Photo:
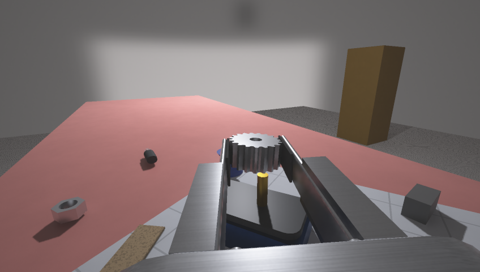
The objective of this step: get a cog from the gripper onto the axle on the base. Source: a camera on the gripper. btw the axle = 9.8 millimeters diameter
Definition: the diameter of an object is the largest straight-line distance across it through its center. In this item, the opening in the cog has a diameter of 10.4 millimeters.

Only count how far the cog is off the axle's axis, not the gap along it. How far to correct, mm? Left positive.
-8 mm

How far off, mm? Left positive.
8 mm

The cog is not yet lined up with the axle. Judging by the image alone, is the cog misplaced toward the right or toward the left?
Toward the left

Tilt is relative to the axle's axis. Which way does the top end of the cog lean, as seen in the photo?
Right

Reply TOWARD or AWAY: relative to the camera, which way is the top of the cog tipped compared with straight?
AWAY

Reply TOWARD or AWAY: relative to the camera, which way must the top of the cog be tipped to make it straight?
TOWARD

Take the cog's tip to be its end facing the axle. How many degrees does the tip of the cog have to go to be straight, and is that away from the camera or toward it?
2°, away from the camera

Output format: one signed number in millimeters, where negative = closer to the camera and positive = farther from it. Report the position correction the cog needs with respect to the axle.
6

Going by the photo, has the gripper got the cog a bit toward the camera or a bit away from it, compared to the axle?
A bit toward the camera, 6 mm.
